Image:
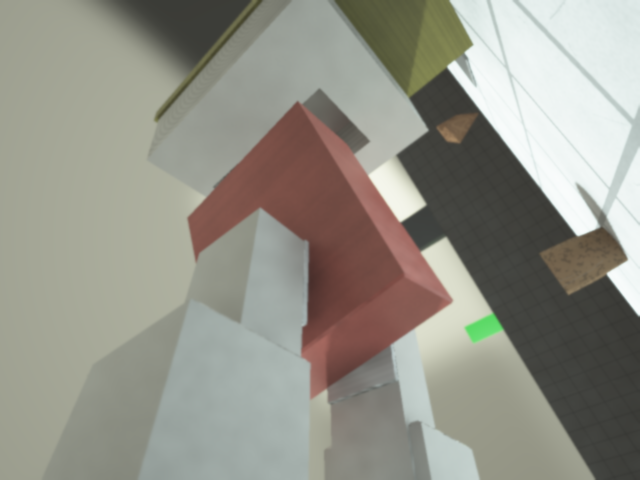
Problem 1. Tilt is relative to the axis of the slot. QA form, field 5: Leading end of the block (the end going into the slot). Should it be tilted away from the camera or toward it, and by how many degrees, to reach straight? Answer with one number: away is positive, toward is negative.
3.0°

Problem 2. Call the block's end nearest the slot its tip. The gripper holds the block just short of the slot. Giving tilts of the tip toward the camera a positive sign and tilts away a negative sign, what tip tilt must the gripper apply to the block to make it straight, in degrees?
-3.0°

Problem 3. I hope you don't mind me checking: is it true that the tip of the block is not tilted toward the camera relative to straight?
No

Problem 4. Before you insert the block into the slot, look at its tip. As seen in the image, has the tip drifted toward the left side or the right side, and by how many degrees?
The left side, 12.2 degrees

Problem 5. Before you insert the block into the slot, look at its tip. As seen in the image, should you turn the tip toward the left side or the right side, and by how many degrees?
The right side, 12.2 degrees

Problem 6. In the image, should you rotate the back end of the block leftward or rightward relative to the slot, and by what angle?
Leftward, 12.2°

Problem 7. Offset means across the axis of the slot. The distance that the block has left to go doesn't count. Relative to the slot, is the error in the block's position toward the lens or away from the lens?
Toward the lens

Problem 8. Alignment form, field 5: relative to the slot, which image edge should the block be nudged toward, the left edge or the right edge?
Right edge

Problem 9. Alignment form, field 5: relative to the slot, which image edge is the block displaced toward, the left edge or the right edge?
Left edge

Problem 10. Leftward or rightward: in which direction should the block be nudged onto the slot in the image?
Rightward
